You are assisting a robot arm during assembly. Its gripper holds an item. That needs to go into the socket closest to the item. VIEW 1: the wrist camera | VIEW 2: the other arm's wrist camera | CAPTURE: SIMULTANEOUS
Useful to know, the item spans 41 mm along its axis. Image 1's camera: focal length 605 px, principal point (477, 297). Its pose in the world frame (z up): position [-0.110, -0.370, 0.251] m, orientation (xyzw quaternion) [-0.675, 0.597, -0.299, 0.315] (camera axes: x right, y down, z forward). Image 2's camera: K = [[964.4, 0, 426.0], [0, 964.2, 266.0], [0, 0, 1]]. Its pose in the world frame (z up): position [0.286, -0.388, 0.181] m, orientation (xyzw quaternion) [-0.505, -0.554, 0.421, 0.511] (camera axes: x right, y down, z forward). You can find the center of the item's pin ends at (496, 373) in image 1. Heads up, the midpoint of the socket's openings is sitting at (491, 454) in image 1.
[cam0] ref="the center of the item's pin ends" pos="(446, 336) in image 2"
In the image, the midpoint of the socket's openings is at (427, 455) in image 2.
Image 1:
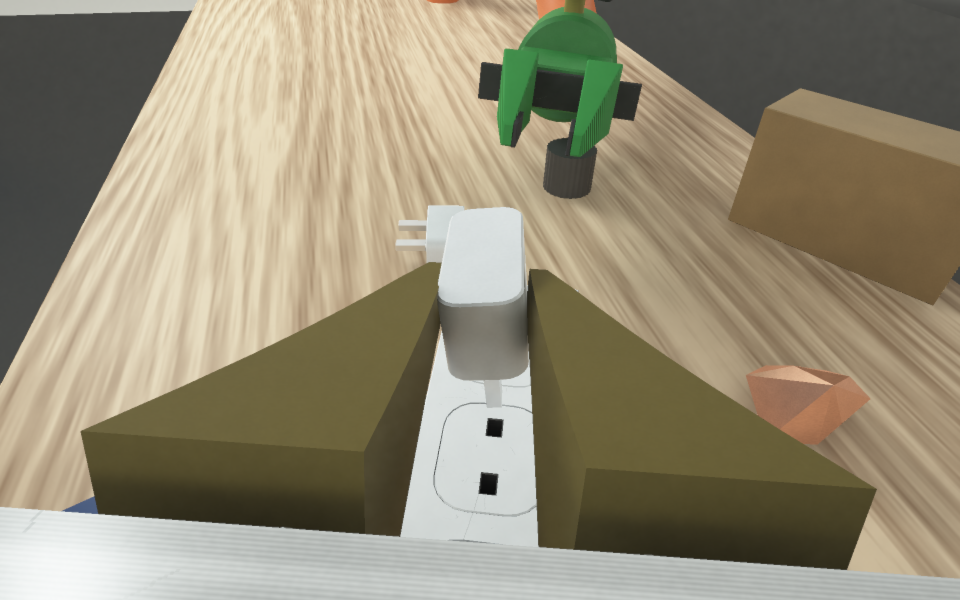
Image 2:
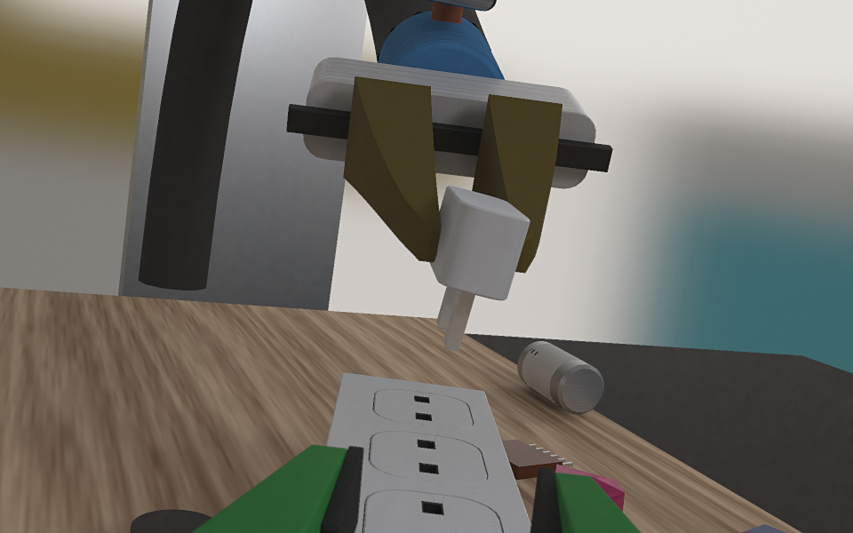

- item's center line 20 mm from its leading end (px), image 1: (490, 317)
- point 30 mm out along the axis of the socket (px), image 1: (496, 390)
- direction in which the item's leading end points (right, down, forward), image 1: [0.10, 0.82, 0.57]
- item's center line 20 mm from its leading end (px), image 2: (465, 271)
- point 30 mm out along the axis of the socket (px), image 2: (441, 357)
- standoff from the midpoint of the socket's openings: 36.4 mm
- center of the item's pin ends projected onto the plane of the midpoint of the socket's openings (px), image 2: (429, 456)
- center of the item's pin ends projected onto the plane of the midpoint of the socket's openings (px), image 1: (490, 452)

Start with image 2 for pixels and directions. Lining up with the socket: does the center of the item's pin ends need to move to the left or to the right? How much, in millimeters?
left, 0.5 mm

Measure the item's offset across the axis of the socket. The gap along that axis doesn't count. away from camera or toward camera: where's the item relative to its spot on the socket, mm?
toward camera, 0.8 mm

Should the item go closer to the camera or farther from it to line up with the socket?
Farther

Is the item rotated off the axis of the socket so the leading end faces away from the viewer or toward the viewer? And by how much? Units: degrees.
away, 2.2°

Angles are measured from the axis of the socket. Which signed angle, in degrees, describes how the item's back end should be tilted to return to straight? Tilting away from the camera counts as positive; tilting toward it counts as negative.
+2.2°

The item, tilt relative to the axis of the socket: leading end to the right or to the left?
left

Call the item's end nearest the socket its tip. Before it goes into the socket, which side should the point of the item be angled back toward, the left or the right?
It should be angled back toward the right.

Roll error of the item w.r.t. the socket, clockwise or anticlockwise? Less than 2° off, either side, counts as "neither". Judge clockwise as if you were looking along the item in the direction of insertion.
anticlockwise

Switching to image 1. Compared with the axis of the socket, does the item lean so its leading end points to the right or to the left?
right

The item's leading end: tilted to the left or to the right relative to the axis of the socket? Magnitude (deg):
right, 7.3°
